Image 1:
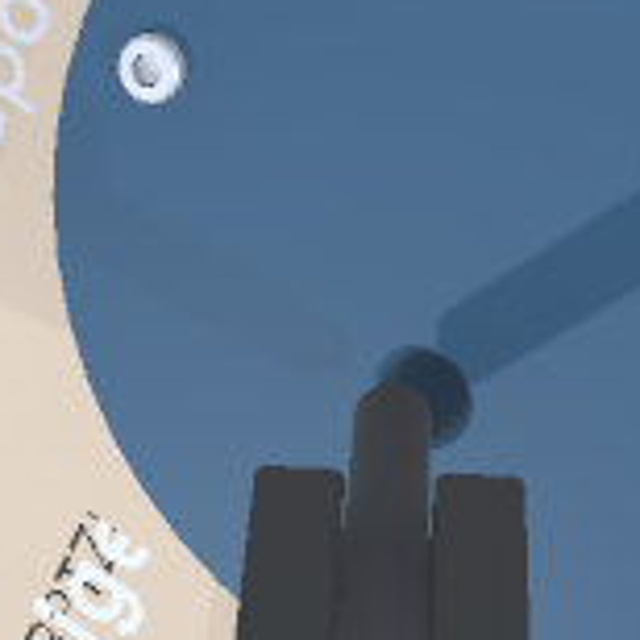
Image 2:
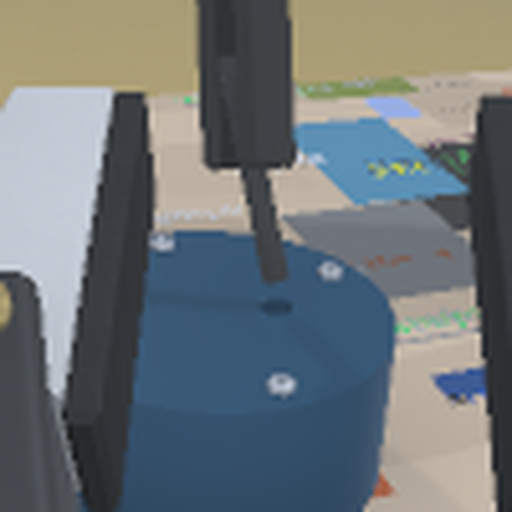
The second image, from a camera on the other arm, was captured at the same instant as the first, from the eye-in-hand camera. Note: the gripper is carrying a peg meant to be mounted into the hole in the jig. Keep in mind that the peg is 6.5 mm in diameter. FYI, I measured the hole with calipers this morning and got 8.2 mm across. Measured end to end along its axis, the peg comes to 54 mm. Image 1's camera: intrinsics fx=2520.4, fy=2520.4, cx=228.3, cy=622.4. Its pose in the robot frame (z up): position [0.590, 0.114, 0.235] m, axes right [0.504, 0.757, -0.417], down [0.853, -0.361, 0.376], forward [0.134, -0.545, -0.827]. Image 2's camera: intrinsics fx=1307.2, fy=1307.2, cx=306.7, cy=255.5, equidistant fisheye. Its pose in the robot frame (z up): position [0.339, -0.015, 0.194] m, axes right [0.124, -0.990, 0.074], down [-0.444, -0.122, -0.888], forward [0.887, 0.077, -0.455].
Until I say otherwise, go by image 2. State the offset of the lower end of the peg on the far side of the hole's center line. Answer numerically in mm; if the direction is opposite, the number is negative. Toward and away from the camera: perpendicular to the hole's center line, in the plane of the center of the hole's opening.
-0.3

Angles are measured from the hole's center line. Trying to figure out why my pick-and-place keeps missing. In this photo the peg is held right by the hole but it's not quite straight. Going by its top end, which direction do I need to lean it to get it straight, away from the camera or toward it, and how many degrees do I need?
Toward the camera, 13.7°

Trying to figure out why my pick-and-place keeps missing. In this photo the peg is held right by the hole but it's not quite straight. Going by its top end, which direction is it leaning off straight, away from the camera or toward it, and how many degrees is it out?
Away from the camera, 13.7°
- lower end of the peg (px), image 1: x=392, y=419
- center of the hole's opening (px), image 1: x=421, y=397
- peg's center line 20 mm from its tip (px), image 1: x=388, y=509
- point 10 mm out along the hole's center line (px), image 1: x=378, y=434
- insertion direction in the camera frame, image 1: [0.42, -0.38, 0.83]
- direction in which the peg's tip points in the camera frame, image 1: [0.07, -0.42, 0.91]
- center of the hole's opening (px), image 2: x=275, y=305
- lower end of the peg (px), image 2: x=276, y=279
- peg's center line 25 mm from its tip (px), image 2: x=255, y=177
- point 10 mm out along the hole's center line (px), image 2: x=278, y=268
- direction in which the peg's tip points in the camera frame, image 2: [0.19, 0.95, 0.23]
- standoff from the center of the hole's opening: 7.2 mm
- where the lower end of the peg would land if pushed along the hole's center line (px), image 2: x=274, y=305
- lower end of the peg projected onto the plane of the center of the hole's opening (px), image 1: x=422, y=393
